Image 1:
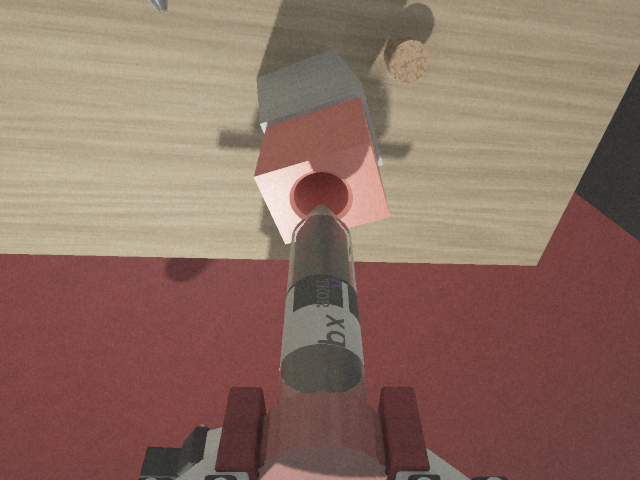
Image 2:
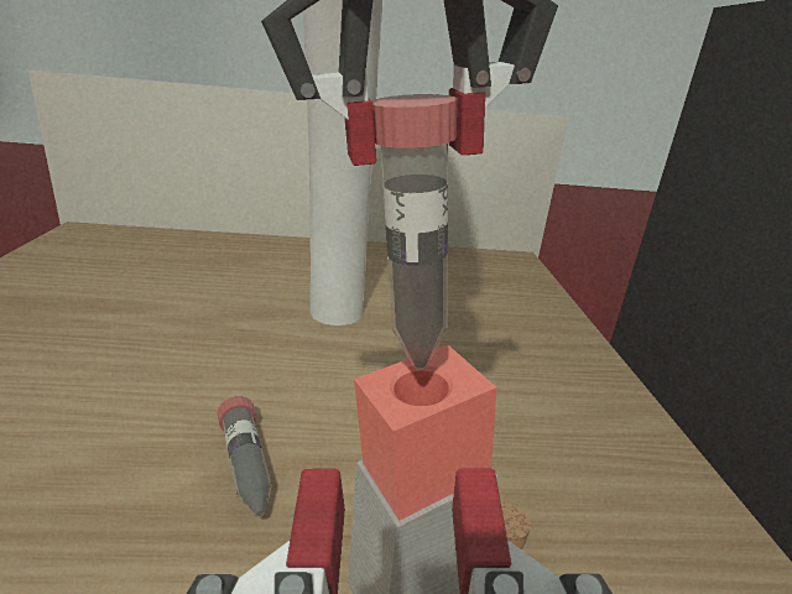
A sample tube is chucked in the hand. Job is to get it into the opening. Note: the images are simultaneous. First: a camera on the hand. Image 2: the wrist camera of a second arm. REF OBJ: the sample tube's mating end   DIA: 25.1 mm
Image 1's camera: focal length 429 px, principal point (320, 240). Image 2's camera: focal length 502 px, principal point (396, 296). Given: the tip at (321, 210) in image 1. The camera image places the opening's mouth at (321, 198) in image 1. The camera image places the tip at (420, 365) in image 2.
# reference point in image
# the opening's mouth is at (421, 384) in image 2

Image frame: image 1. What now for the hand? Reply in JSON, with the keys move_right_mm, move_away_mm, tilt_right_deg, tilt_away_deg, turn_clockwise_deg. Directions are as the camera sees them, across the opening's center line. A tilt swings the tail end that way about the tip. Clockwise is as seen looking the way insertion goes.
{"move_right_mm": 0.0, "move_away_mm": 0.5, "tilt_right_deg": 0, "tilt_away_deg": 0, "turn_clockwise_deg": 0}

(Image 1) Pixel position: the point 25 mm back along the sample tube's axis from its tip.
(321, 243)

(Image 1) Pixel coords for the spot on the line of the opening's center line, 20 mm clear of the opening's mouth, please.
(321, 222)

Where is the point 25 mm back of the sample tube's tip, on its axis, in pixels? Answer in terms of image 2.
(419, 321)

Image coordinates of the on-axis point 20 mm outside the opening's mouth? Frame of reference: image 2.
(420, 350)

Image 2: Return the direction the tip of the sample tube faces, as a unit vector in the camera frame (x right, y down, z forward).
[0.05, 0.87, 0.49]

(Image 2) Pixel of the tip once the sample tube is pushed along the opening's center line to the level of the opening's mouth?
(421, 383)

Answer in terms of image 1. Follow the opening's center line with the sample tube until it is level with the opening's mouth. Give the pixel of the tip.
(321, 198)
